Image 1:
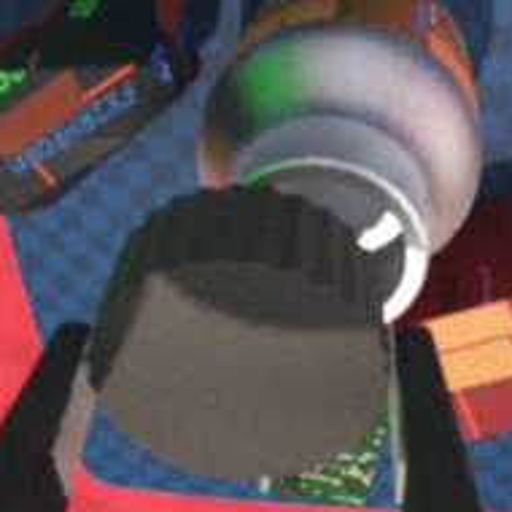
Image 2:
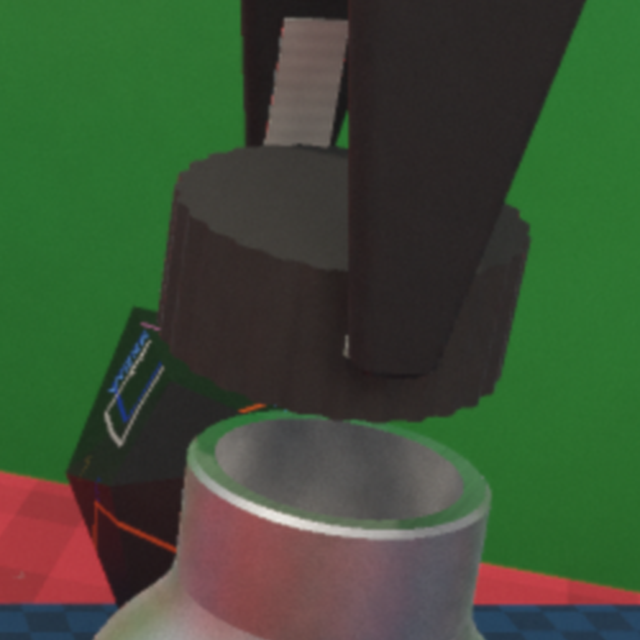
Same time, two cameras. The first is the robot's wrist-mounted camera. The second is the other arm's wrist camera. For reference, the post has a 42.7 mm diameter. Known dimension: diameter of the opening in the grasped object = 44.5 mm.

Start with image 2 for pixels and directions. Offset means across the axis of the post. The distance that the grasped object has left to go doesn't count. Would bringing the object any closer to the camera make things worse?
No
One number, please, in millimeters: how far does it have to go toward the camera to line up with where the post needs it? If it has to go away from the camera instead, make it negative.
+11 mm
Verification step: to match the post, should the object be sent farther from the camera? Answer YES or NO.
NO
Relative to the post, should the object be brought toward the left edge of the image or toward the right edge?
It should be brought toward the right edge.
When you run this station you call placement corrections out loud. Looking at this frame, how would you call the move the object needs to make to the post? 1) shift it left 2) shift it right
2
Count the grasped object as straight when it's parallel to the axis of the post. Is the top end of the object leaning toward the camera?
Yes
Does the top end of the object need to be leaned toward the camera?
No
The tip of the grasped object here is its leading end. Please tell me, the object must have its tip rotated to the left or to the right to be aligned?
To the right.
